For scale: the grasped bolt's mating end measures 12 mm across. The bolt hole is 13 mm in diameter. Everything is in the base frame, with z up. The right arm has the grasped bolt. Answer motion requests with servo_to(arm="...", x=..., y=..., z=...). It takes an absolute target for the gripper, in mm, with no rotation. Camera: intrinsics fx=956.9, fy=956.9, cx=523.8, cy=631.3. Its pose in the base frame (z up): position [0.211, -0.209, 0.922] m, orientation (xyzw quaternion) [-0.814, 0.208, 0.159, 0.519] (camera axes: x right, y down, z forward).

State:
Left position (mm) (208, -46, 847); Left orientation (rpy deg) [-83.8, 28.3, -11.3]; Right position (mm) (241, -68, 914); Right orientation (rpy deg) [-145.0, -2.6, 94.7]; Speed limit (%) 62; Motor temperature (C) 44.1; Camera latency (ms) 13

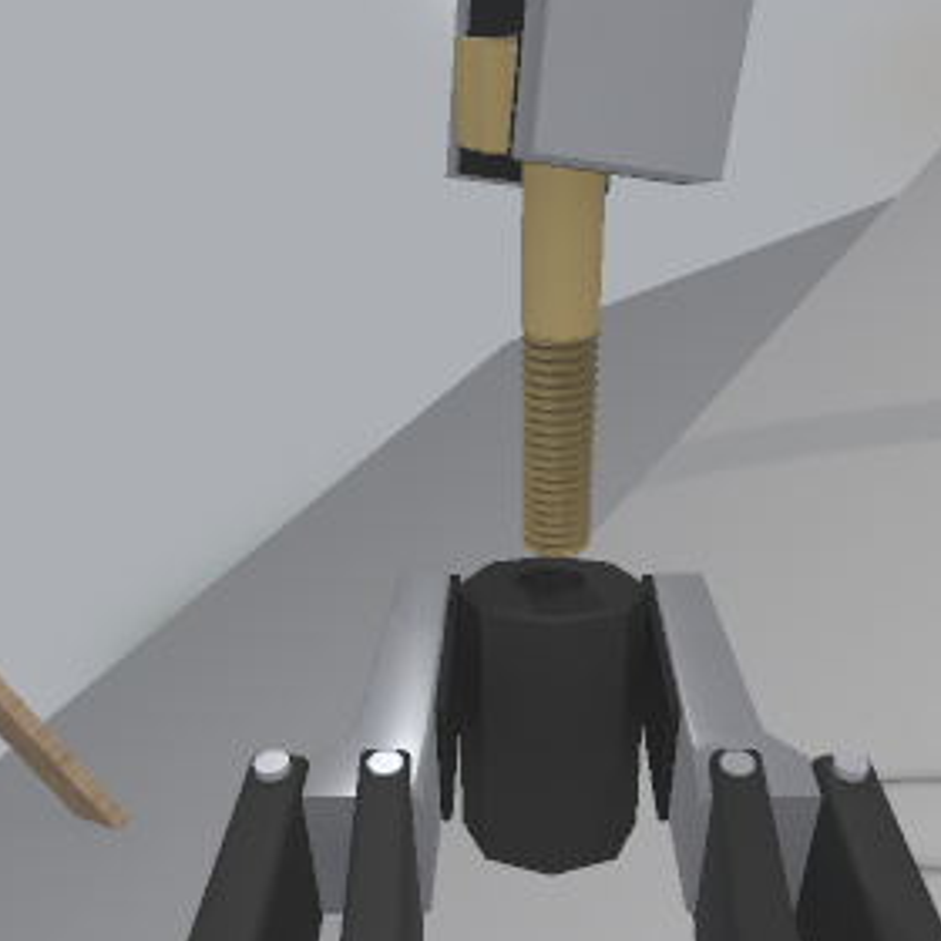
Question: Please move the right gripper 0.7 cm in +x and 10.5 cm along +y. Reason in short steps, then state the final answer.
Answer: Now at (241, -68, 914)
Move by (7, 105, 0)
x: 241 + 7 = 248
y: -68 + 105 = 37
z: 914 + 0 = 914
Answer: servo_to(arm="right", x=248, y=37, z=914)
